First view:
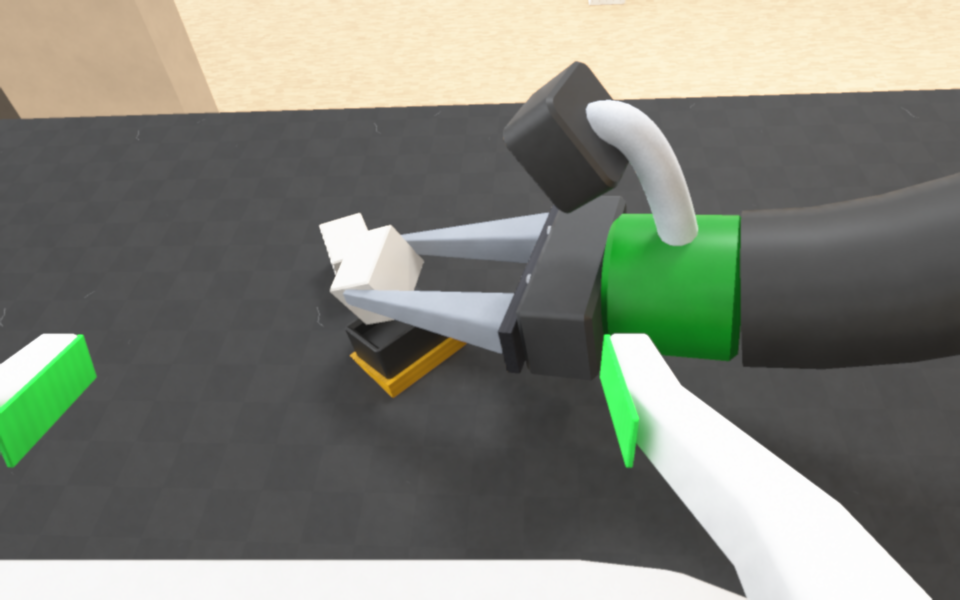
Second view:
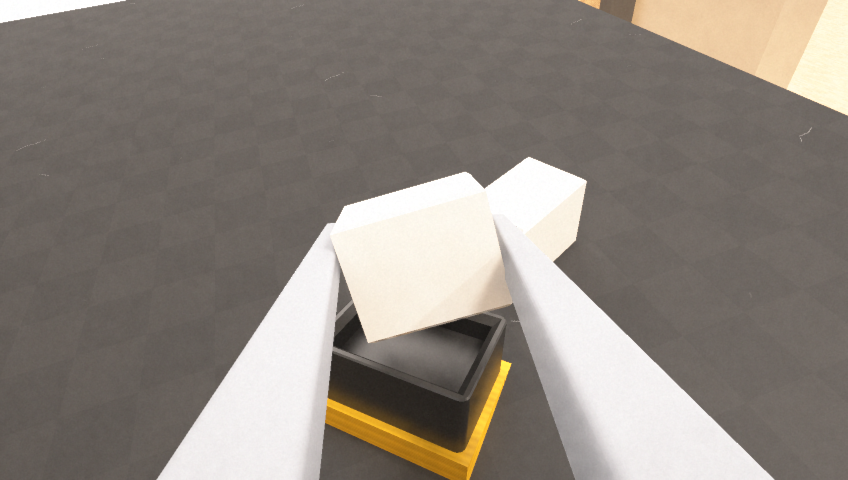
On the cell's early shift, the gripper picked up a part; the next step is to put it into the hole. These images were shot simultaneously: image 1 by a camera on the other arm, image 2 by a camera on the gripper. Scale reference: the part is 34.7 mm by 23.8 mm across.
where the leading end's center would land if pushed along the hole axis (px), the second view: (436, 330)
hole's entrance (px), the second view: (412, 329)

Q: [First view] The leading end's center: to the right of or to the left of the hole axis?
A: right
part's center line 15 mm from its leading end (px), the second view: (421, 251)
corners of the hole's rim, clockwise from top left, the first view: (351, 325), (409, 287), (438, 304), (379, 345)
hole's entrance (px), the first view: (395, 315)
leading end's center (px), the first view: (396, 293)

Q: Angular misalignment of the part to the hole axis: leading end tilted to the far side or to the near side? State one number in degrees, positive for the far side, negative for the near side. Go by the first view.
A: 4.2

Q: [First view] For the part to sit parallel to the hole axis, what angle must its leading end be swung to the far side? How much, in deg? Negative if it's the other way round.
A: -4.2
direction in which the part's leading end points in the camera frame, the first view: [0.51, 0.58, 0.64]
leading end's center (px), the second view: (437, 304)
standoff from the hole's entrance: 8.7 mm

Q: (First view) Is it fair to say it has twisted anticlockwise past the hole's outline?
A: Yes

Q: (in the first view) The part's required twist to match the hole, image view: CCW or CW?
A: CW

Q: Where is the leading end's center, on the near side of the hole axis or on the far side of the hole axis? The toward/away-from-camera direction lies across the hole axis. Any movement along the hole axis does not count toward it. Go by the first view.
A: far side

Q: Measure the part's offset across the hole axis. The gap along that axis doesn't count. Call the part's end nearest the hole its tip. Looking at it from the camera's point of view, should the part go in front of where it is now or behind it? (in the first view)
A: front
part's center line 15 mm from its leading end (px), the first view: (378, 275)
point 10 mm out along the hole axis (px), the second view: (412, 299)
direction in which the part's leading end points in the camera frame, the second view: [0.27, 0.92, 0.29]
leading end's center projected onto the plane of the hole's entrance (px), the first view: (401, 307)

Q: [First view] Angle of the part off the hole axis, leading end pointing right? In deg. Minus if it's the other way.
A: 20.0
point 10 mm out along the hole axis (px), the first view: (388, 299)
